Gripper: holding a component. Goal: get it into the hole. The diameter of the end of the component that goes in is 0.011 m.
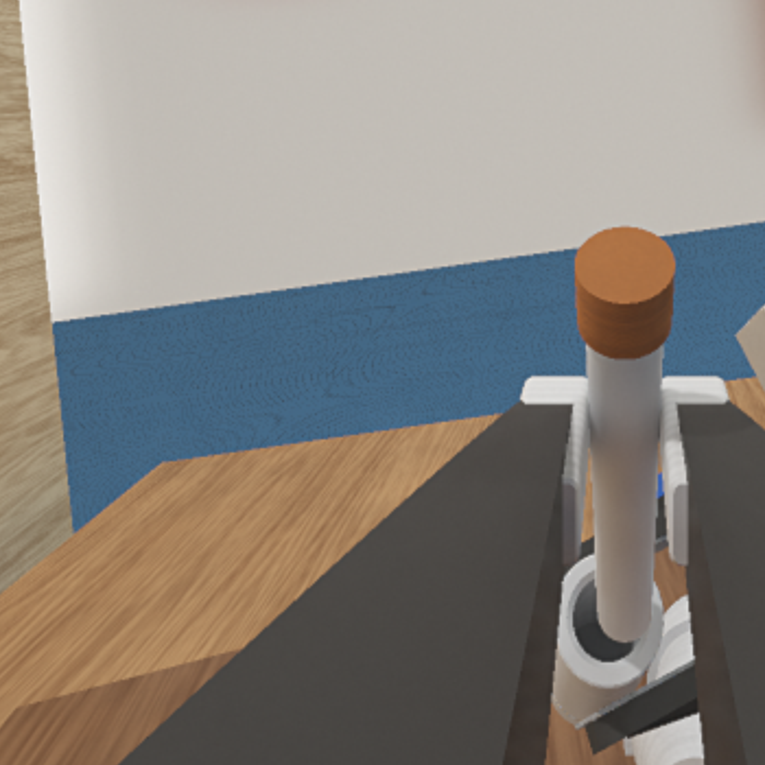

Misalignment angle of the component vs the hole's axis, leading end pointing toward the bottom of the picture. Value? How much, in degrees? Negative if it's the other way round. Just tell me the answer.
10
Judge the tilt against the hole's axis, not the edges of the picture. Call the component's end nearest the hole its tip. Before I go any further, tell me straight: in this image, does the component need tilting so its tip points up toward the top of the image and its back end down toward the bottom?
Yes
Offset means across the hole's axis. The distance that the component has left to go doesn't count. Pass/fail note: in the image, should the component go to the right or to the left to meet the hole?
To the left
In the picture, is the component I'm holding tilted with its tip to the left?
No
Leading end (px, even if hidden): [624, 611]
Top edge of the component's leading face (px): [624, 584]
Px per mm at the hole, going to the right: 4.9
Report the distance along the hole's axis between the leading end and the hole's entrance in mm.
Can't tell exactly from nearly end-on: roughly 0 to 6 mm. A look from the side would help.
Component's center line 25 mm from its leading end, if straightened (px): [638, 577]
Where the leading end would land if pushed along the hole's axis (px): [623, 616]
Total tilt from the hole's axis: 12°
